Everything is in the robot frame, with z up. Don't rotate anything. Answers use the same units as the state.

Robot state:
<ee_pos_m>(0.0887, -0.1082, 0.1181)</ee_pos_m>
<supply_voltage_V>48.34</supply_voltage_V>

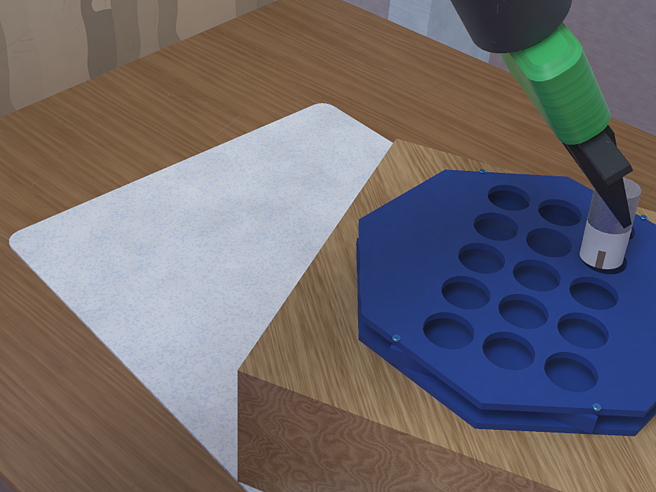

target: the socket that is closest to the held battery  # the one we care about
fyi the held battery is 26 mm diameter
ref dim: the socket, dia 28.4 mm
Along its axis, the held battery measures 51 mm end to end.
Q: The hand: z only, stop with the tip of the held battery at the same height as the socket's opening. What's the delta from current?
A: (0.0000, 0.0000, -0.0015)

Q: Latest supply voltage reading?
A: 48.34 V

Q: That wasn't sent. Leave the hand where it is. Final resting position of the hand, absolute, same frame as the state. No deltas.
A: (0.0887, -0.1082, 0.1181)
